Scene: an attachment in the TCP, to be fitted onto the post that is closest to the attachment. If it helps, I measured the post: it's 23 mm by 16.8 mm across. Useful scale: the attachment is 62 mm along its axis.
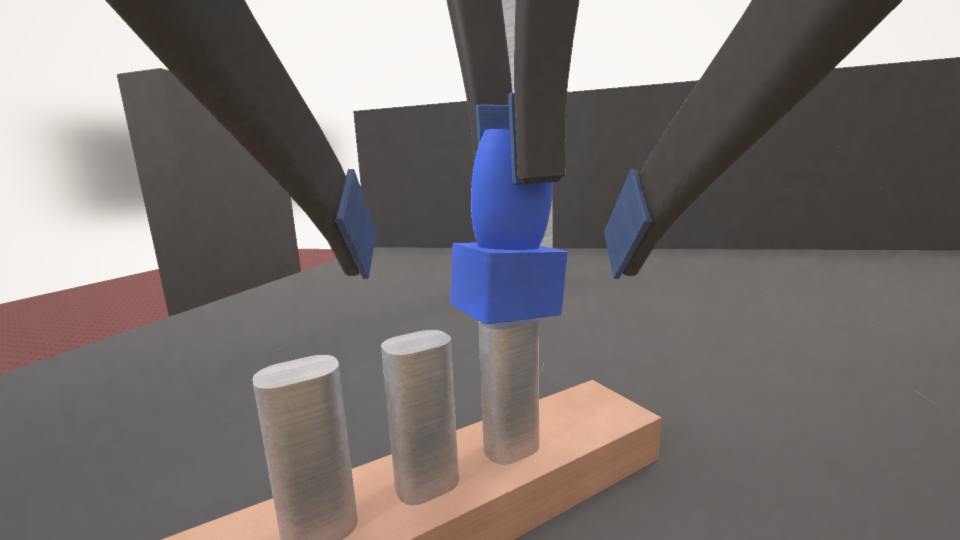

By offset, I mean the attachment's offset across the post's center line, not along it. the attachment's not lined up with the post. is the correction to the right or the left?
to the right

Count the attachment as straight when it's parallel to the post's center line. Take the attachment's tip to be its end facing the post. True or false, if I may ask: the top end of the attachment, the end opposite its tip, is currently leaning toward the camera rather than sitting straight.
False

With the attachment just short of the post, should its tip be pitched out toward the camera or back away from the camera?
Back away from the camera

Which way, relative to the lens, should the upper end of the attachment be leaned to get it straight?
Toward the lens

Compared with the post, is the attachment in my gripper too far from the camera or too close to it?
It's too close to the camera.

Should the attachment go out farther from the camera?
Yes

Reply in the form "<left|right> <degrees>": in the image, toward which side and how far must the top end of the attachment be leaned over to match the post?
left 5.3

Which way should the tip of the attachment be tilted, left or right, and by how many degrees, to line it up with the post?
Right, 5.3 degrees
